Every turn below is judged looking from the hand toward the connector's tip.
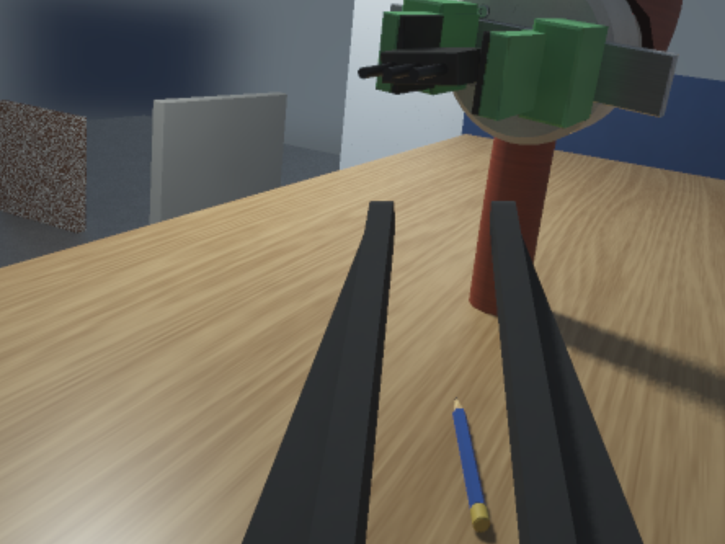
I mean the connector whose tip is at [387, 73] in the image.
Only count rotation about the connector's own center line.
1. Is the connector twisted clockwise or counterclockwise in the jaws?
Clockwise
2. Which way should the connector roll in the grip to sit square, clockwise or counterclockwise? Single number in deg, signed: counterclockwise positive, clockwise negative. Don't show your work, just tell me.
+10
